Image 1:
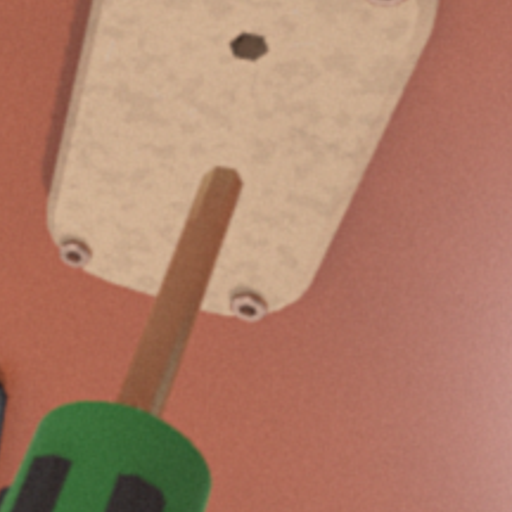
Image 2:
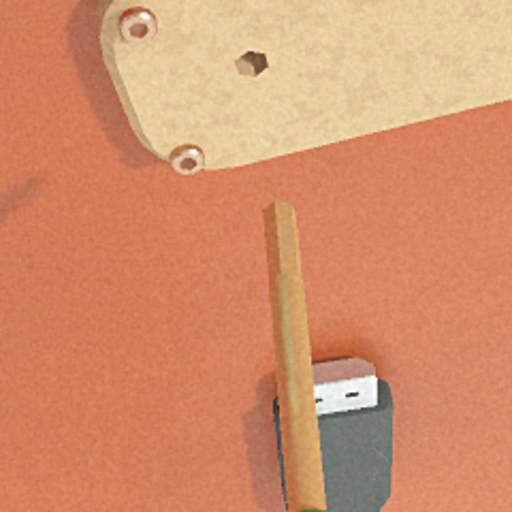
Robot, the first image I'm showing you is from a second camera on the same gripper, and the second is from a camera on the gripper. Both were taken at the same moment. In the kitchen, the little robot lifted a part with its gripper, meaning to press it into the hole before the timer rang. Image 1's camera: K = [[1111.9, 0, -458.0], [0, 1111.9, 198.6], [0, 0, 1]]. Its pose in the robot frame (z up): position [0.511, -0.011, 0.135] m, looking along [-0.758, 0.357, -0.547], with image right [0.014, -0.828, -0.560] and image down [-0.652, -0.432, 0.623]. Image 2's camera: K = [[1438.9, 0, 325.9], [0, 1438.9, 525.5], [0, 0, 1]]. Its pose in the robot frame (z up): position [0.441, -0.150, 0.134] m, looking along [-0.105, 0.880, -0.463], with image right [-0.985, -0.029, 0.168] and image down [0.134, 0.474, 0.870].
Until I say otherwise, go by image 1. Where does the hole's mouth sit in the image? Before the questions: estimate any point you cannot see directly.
(248, 46)
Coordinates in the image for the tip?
(223, 178)
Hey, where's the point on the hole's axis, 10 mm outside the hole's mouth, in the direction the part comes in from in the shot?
(229, 95)
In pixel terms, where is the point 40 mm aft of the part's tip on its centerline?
(126, 443)
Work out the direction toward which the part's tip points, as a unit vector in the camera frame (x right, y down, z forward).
[0.57, -0.56, 0.60]
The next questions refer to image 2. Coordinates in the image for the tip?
(279, 210)
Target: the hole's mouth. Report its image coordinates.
(251, 64)
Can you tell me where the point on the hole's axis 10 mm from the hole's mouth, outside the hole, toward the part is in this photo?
(264, 126)
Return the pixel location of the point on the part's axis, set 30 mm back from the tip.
(301, 445)
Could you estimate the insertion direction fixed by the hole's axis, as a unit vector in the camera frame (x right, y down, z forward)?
[-0.17, -0.87, 0.46]
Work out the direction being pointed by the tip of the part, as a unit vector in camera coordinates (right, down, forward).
[-0.09, -0.89, 0.46]
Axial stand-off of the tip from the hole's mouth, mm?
24.4 mm
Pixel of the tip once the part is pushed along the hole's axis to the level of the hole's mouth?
(247, 50)
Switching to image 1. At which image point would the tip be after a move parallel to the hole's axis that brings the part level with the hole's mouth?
(270, 50)
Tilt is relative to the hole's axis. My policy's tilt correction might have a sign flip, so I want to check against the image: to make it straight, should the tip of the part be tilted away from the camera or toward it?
The tip should be tilted toward the camera.
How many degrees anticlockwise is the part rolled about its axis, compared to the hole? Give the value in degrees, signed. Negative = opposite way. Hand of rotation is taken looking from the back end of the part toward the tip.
4
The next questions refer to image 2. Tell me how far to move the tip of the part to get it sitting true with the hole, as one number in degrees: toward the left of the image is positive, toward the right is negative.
5°
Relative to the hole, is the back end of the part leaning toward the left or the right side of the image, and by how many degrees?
Toward the left side, 5 degrees
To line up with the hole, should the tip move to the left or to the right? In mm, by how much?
right, 0.2 mm
